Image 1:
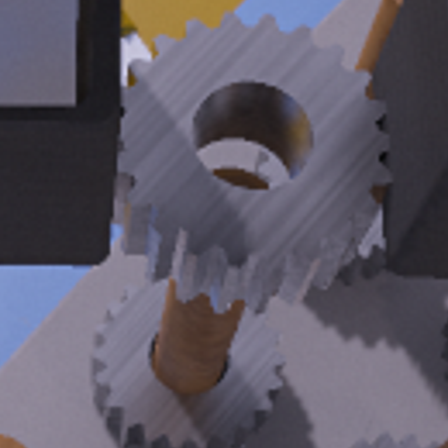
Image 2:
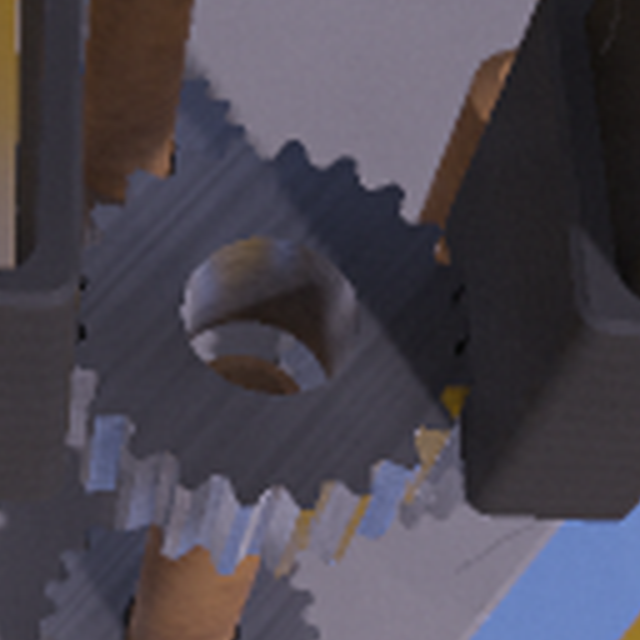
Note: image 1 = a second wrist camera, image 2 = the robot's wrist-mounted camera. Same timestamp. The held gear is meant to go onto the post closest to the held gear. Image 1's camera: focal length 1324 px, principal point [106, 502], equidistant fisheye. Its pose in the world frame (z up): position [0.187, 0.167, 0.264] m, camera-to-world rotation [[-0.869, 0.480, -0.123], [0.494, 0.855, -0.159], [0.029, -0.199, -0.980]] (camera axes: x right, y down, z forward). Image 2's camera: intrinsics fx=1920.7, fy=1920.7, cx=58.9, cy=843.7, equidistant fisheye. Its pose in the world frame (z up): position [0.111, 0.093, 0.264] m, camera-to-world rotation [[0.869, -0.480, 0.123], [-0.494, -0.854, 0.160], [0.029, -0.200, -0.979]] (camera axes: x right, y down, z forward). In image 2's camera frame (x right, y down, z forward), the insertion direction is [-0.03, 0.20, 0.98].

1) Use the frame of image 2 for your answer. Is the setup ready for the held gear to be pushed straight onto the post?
Yes. It's lined up and straight, so slide it straight on.
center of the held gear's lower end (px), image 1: [237, 189]
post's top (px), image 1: [234, 202]
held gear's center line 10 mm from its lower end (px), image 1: [251, 139]
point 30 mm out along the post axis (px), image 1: [282, 32]
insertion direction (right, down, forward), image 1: [-0.03, 0.20, 0.98]
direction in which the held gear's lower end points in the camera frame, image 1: [-0.03, 0.20, 0.98]
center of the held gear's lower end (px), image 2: [249, 394]
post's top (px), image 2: [245, 405]
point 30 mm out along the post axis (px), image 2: [316, 157]
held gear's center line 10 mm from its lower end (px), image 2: [270, 322]
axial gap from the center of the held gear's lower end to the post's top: 2 mm
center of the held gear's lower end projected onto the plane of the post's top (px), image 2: [245, 409]
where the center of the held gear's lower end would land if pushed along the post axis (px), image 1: [234, 199]
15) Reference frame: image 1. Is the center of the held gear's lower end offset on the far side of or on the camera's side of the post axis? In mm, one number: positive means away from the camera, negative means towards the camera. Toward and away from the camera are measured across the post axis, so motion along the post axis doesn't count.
0
